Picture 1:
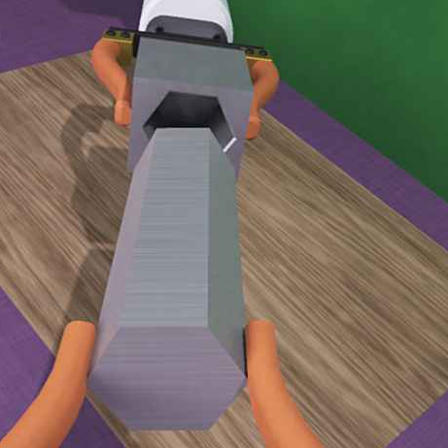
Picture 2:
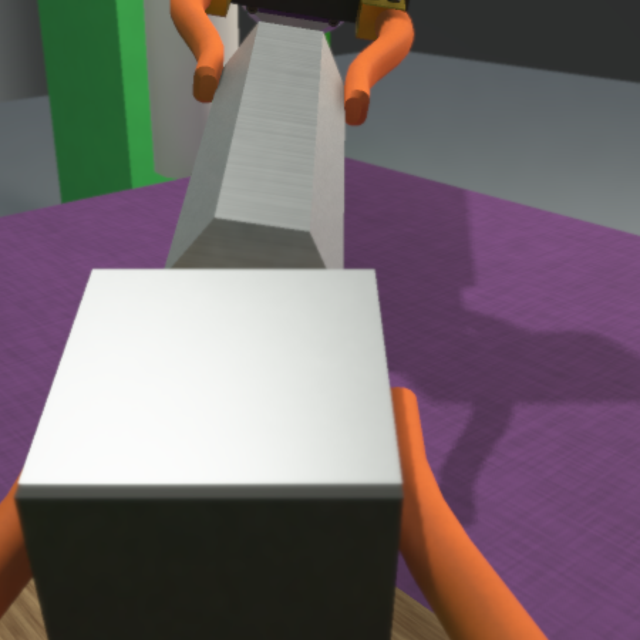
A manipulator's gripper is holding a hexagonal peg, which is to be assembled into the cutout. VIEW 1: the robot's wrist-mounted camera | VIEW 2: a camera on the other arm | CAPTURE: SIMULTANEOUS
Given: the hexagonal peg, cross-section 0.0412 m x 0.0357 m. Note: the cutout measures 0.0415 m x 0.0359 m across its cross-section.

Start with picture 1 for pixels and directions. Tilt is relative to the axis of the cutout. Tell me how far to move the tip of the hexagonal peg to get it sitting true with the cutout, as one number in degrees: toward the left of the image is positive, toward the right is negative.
2°

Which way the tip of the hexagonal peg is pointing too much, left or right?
It points too much to the right.

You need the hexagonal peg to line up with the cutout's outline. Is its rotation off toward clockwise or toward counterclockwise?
It's off toward counterclockwise.

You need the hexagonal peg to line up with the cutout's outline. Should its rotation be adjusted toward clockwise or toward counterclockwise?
It should be adjusted toward clockwise.

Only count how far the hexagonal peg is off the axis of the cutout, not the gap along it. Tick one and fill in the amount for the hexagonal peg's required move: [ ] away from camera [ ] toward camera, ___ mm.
Toward camera, 1.8 mm

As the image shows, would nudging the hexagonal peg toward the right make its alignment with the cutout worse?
No

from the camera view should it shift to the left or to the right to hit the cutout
to the right

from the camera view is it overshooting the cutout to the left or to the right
to the left

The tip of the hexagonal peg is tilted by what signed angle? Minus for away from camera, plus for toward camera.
-2°

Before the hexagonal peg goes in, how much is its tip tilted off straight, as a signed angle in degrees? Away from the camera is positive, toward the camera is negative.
+2°
